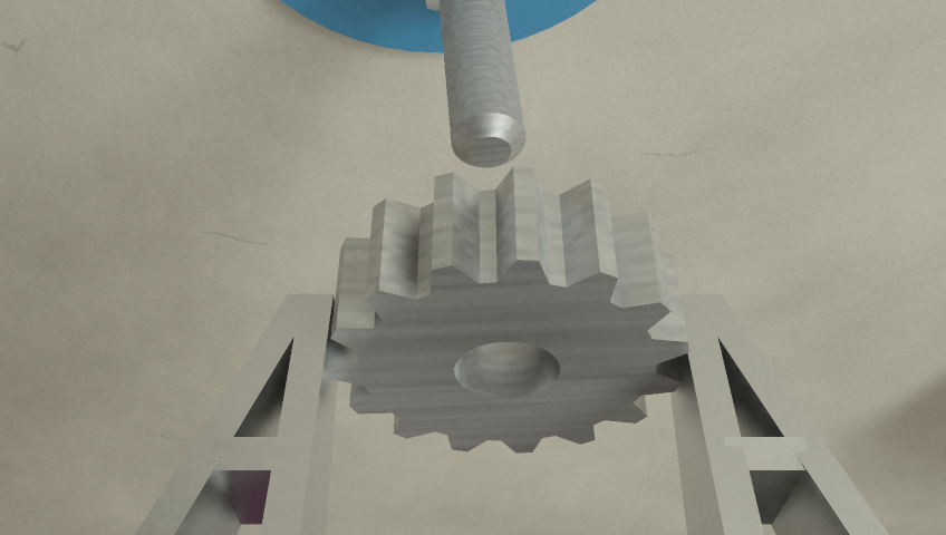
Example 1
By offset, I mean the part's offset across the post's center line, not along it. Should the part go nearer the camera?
Yes
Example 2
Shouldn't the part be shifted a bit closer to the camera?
Yes
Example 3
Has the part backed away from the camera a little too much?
Yes
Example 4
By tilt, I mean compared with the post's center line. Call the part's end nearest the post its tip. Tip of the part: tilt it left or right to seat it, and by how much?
Left by 4°
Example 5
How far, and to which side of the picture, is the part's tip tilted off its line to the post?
4° to the right
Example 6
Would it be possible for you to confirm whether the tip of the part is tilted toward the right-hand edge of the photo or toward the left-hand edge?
It is tilted toward the right-hand edge.
